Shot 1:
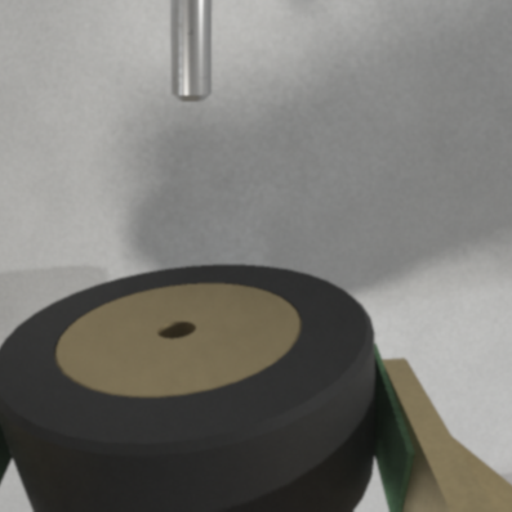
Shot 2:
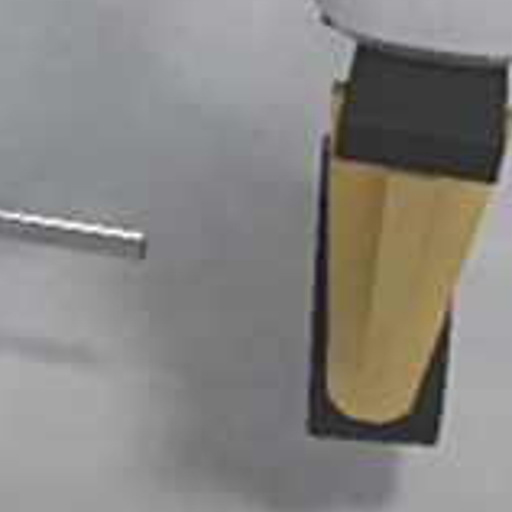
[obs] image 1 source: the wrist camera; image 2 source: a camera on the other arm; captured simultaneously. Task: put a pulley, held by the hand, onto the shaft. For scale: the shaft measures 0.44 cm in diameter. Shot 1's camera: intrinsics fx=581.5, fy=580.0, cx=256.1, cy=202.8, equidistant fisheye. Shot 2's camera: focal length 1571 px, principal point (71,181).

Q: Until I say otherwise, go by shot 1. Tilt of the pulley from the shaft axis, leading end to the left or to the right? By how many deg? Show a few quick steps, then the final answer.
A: Leading end at (176,329)
10 mm back along its center line: (187,397)
If it were straight, that would be at (180,395)
The difference has a component of 7.4 px to the right
At about 7.64 px/mm, that's 7.4 / 7.64 = 1.0 mm
Its rear end leans asin(1.0 / 10) = 6° that way, so its leading end points to the left
Answer: left, 6°

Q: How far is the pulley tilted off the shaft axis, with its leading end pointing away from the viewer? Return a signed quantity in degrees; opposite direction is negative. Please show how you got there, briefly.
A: Leading end at (176,329)
10 mm back along its center line: (187,397)
If it were straight, that would be at (180,395)
The difference has a component of 2.8 px toward the viewer
At about 4.39 px/mm, that's 2.8 / 4.39 = 0.6 mm
Its rear end leans asin(0.6 / 10) = 3° that way, so its leading end points away from the viewer
Answer: 3

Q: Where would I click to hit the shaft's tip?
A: (191,100)

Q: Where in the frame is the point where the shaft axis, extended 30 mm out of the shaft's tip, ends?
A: (197,343)

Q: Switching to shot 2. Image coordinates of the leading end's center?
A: (315,284)

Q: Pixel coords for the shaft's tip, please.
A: (146,249)

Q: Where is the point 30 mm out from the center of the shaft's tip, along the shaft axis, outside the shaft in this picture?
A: (329,278)

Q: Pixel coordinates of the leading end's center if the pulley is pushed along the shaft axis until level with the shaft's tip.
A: (142,255)

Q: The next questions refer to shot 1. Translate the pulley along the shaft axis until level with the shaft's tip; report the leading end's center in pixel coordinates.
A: (168,100)

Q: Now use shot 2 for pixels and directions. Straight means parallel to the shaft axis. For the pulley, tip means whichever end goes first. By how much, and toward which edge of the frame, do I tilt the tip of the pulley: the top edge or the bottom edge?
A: 6° toward the top edge
